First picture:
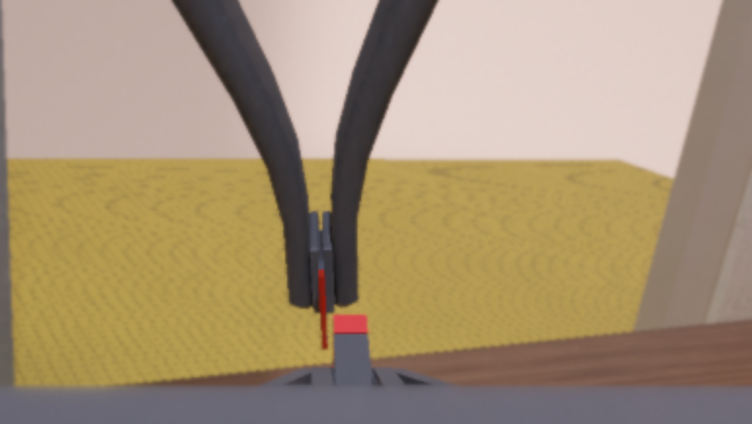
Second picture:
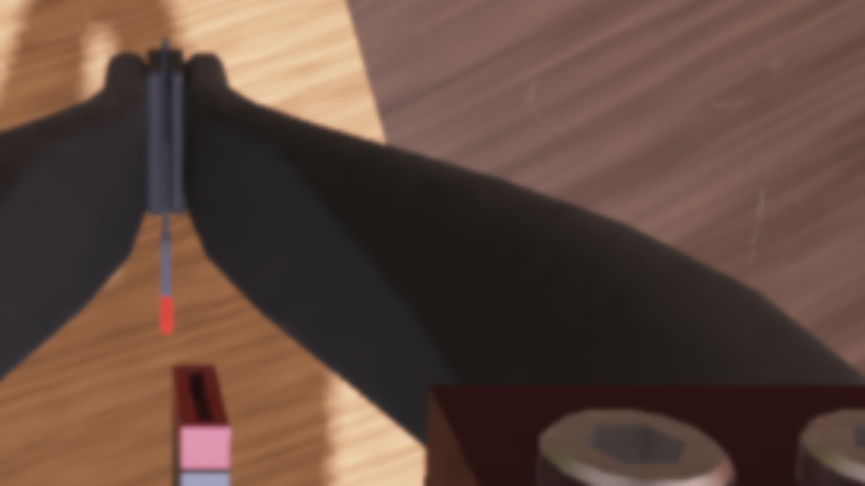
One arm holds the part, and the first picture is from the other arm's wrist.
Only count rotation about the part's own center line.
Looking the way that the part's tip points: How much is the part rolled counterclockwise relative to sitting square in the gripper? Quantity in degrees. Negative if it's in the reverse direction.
0
